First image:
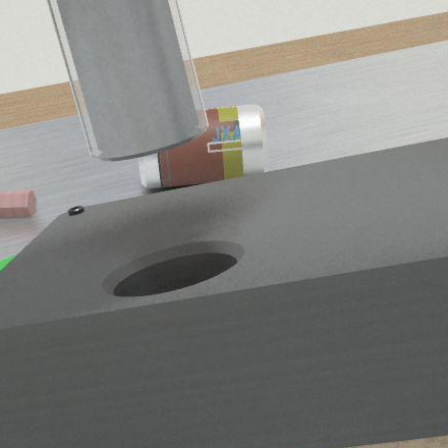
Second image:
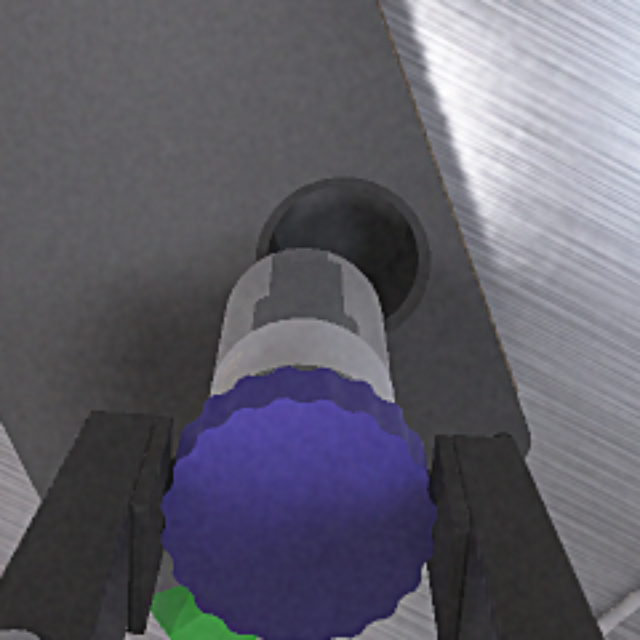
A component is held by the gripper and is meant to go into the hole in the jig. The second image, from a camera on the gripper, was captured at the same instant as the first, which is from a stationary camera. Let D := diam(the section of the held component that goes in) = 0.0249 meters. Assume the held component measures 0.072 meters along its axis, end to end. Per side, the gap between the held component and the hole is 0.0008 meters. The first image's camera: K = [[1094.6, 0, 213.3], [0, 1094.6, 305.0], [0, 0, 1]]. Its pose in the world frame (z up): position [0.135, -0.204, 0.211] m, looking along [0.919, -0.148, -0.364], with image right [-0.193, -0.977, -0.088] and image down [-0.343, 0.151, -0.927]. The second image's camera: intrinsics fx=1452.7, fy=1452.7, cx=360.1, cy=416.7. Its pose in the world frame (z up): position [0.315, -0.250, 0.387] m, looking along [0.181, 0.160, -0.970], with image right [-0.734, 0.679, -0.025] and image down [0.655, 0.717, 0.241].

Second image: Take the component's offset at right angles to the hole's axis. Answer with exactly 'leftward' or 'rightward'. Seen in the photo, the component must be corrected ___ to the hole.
rightward
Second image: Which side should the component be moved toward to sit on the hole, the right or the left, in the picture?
right
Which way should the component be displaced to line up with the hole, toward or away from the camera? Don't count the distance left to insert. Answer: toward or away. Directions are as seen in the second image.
toward
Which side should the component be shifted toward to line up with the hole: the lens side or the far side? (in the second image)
the lens side
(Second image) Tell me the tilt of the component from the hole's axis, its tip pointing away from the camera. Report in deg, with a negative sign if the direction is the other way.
0
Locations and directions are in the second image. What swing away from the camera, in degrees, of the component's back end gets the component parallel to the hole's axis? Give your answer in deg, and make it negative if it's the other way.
0
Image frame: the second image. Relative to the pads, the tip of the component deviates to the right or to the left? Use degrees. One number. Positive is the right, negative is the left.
0
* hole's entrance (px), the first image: (172, 267)
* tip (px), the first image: (150, 144)
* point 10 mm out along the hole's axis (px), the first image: (160, 221)
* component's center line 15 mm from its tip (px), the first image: (131, 71)
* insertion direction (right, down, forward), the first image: [0.24, 0.91, 0.33]
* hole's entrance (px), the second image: (343, 263)
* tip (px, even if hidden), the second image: (303, 322)
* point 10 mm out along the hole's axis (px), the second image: (344, 280)
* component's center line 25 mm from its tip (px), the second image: (302, 378)
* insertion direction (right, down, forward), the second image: [-0.03, -0.38, 0.93]
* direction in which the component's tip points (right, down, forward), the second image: [-0.03, -0.38, 0.93]
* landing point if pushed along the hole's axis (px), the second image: (304, 277)
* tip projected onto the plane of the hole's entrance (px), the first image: (180, 256)
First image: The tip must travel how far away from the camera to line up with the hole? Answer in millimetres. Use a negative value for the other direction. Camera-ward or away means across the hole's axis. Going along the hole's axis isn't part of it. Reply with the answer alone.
-7
